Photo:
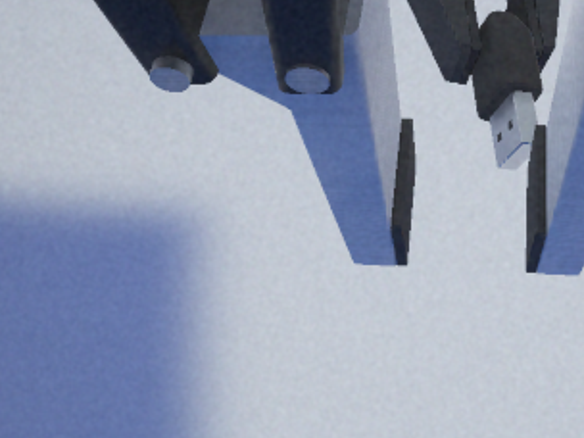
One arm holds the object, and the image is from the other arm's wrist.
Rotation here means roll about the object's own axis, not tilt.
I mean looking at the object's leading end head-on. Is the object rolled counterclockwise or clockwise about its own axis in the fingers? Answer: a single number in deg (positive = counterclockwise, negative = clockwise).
-9
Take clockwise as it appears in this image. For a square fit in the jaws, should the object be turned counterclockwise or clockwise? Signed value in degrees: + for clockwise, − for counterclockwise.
-9
